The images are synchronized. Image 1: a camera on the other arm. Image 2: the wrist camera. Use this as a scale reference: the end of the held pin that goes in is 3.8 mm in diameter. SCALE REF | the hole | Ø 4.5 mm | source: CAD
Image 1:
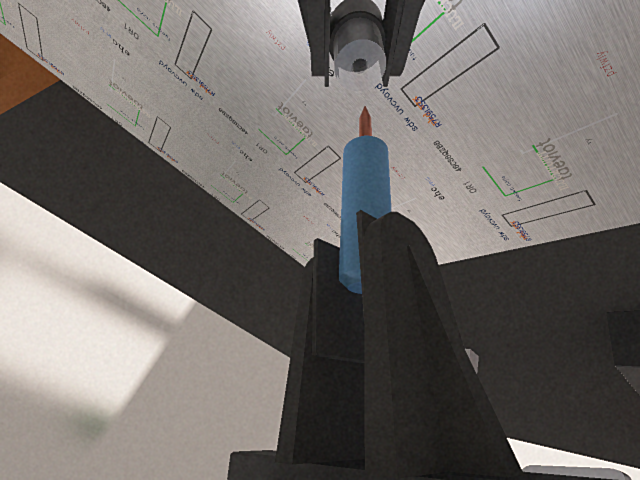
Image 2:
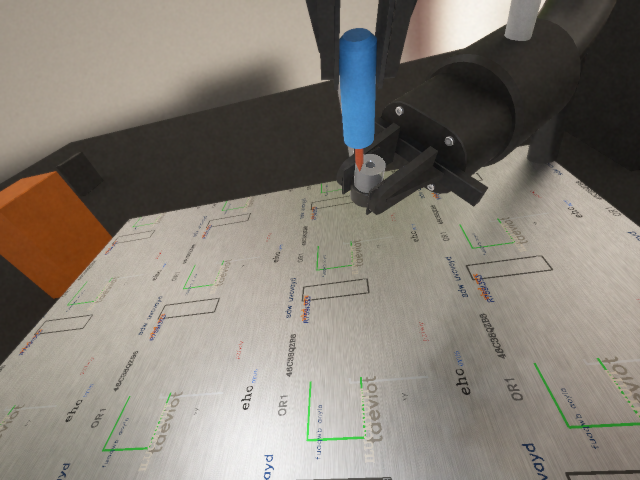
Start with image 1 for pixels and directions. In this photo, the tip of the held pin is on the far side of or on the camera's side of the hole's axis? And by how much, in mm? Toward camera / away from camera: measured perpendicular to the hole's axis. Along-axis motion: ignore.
11 mm to the far side

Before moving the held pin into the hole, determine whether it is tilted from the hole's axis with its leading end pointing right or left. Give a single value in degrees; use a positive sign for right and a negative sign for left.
4

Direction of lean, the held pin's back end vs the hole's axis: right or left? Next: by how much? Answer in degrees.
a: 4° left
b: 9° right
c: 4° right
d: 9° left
a

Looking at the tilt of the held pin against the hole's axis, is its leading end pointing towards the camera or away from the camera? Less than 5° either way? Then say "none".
none

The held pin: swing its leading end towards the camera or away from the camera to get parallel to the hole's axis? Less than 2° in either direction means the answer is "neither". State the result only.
away
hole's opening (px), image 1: [360, 67]
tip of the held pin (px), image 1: [365, 106]
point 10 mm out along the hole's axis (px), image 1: [362, 86]
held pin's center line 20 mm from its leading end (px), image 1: [365, 154]
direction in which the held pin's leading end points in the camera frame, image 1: [0.06, -0.88, 0.47]
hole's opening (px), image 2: [370, 164]
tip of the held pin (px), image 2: [359, 170]
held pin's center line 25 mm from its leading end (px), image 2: [358, 127]
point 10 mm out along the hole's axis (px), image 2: [372, 148]
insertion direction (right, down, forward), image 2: [0.03, 0.54, 0.84]
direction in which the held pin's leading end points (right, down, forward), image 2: [0.12, 0.53, 0.84]
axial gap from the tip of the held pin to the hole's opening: 4 mm
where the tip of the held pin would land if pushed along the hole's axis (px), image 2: [359, 176]
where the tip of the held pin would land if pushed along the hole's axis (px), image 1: [364, 98]
